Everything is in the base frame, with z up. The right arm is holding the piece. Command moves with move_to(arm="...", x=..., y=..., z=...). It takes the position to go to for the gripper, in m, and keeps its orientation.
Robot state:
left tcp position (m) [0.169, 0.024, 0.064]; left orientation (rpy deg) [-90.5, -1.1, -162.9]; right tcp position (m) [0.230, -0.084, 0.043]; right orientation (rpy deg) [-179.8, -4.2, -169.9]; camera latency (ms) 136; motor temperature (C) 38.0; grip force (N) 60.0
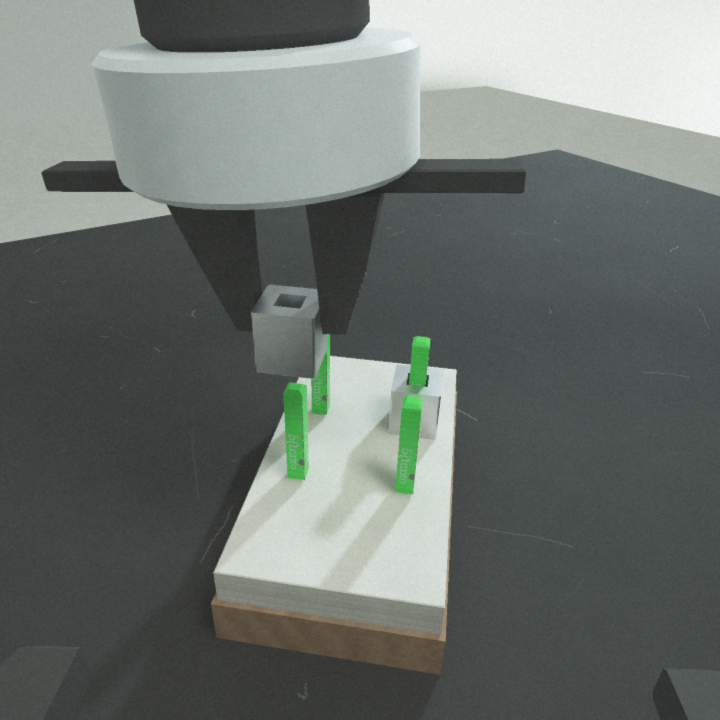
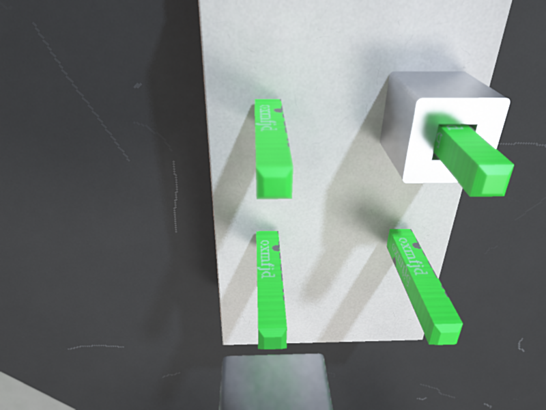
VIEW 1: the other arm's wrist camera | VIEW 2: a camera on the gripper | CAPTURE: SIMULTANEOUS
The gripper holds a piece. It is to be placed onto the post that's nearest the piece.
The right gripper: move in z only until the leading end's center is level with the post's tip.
move_to(arm="right", x=0.230, y=-0.084, z=0.032)

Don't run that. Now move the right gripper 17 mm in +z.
move_to(arm="right", x=0.230, y=-0.084, z=0.060)
